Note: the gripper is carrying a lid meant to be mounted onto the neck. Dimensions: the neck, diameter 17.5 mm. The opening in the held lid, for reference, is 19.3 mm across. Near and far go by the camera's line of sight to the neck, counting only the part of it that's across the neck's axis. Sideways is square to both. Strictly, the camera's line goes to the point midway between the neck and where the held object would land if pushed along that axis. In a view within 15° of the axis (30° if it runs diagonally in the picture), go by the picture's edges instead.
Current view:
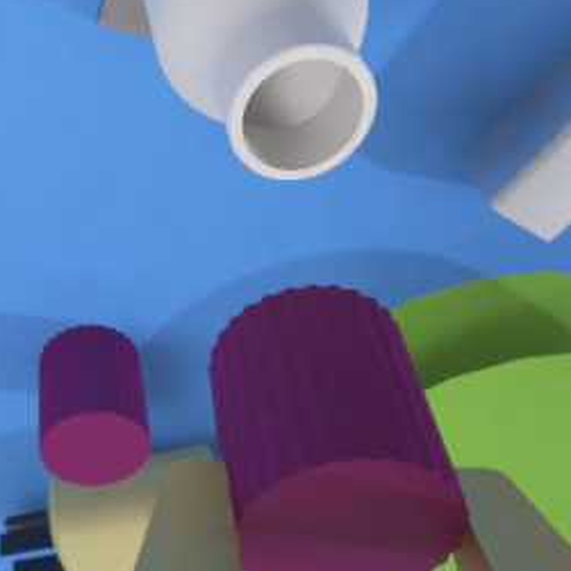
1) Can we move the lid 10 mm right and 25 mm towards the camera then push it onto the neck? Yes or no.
No. Tilt the lid's tail end 2° right and 3° away from the camera, pivoting on its leading end. Then make that move, and slide it straight on.
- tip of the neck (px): (302, 117)
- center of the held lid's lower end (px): (303, 360)
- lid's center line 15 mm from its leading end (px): (325, 445)
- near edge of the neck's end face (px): (280, 53)
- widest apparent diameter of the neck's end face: 157 px
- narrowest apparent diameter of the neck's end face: 126 px
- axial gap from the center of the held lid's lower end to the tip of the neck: 14 mm
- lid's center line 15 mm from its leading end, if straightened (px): (332, 448)
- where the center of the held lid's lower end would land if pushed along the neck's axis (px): (281, 293)
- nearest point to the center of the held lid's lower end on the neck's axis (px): (330, 179)
